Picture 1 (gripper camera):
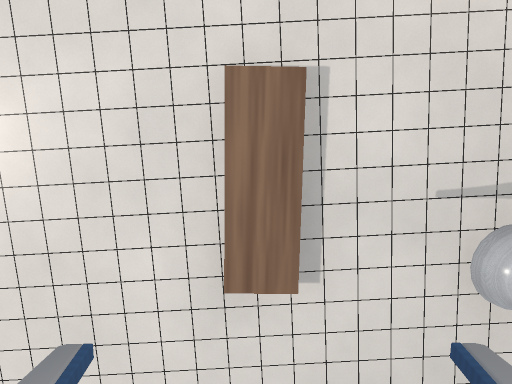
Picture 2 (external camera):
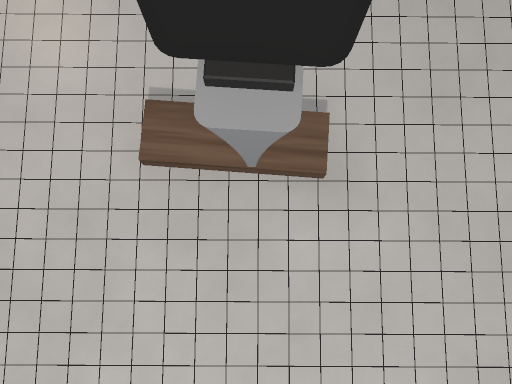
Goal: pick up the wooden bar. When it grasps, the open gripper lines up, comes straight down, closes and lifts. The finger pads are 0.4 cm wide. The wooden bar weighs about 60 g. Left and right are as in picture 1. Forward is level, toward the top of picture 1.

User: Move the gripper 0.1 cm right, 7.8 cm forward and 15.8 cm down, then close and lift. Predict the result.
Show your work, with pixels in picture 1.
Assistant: Open fingertips: [185, 75] and [339, 76]
Their height above the table: 0.3 cm
Way in: clear.
The fingers overlap it by 1.4 cm from their tips.
Width at the pads: 4.4 cm
Once gripped, the pads press on it head-on.
Weight: about 60 g
Center of mass: [262, 183], 6.2 cm horizontally from the middle of where it's gripped
The pads can hold that.
Answer: It's held firmly, and lifts cleanly.
